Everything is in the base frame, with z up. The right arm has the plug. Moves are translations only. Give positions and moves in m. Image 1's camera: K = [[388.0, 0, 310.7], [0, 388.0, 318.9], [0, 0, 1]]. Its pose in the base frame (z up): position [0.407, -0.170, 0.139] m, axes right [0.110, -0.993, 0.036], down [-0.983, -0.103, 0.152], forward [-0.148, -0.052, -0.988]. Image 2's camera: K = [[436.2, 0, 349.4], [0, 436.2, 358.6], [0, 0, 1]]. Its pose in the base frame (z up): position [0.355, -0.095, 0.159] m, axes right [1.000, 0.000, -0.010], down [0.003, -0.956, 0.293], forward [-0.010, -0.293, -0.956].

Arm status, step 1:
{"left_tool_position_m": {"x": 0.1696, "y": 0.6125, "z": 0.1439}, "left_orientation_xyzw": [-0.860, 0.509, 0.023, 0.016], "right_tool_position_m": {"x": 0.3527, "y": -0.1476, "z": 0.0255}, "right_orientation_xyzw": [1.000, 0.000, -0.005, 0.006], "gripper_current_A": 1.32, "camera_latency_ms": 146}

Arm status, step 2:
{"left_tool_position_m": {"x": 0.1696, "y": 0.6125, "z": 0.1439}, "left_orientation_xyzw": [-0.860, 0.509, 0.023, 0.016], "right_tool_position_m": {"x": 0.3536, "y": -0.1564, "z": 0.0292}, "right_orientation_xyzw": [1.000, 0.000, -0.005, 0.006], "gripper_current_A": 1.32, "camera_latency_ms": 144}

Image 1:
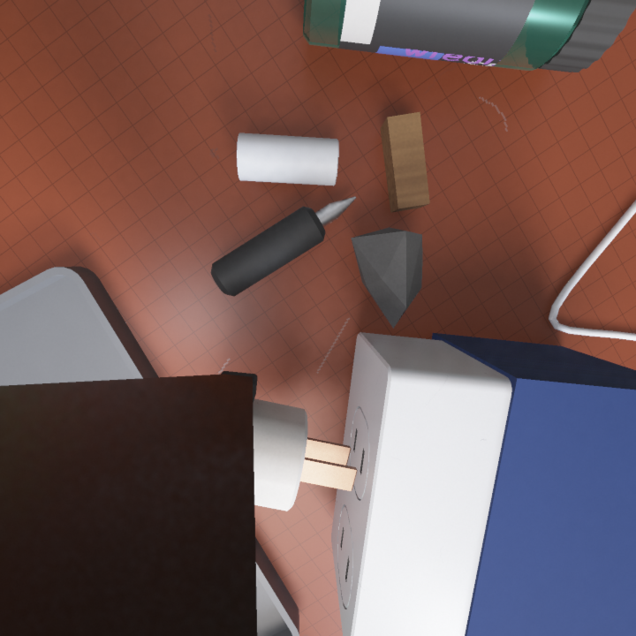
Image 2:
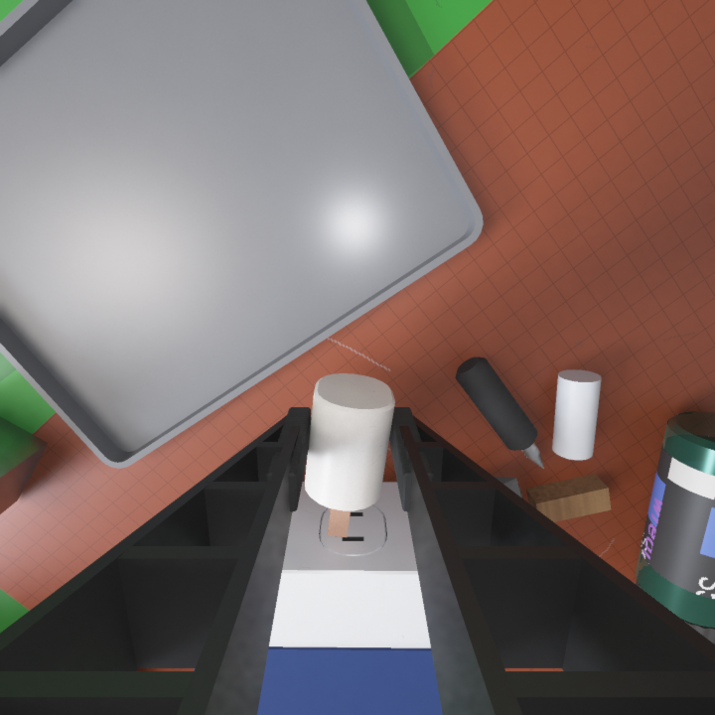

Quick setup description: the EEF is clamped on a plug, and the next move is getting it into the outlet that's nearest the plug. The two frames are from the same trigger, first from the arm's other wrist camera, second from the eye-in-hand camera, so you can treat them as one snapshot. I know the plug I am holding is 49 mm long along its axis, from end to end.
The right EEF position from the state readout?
{"x": 0.3536, "y": -0.1564, "z": 0.0292}

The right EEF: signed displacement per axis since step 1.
{"x": 0.0009, "y": -0.0088, "z": 0.0037}
